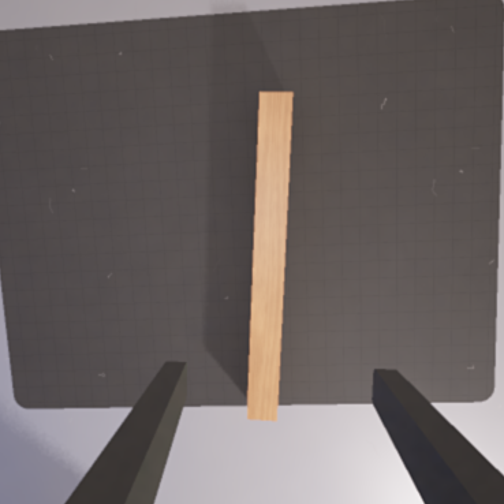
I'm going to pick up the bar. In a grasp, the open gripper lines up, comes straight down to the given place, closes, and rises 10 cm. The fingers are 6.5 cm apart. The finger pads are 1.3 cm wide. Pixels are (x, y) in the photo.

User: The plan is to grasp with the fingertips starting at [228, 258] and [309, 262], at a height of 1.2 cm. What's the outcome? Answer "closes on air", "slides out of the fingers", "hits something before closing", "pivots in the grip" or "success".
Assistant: success
